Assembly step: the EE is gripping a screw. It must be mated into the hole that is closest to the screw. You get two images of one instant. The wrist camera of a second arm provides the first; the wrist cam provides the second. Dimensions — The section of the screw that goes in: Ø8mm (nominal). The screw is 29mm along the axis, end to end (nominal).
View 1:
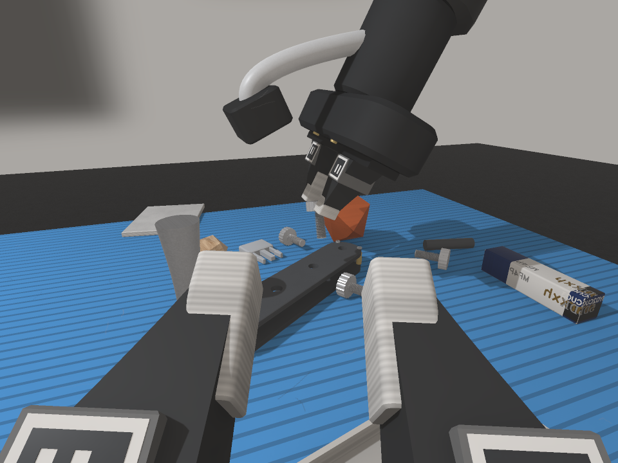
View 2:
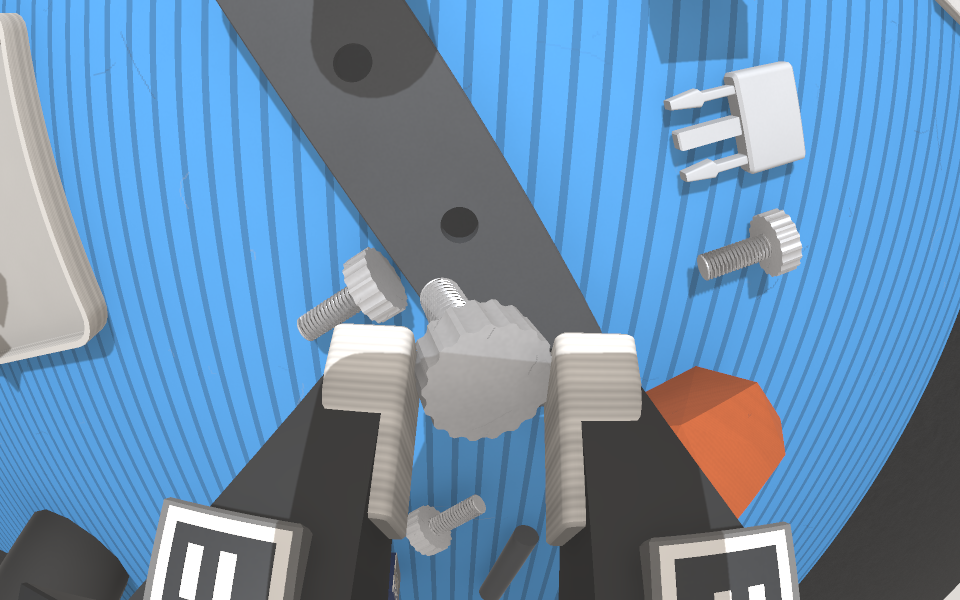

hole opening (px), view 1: (313, 266)
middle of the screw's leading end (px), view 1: (321, 237)
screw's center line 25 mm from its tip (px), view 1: (318, 206)
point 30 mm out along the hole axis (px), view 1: (313, 232)
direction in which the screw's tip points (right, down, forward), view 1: [0.11, 0.99, 0.12]
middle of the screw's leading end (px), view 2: (440, 296)
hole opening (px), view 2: (459, 225)
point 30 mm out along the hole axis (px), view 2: (459, 276)
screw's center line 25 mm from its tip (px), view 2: (481, 369)
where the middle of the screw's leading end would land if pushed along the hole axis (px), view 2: (444, 249)
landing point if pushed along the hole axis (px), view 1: (321, 266)

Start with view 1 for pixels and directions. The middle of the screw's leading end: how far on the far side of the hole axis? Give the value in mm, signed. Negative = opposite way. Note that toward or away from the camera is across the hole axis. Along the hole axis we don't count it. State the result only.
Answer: -1

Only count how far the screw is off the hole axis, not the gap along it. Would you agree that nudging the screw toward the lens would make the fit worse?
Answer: Yes

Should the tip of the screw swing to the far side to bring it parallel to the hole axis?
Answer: yes

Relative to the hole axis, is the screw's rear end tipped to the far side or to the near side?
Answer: far side

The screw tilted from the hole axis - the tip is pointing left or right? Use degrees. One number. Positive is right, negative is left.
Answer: 6

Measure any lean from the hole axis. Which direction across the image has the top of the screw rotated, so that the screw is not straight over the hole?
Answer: Left

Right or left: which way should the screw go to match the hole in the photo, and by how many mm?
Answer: Left, 7 mm
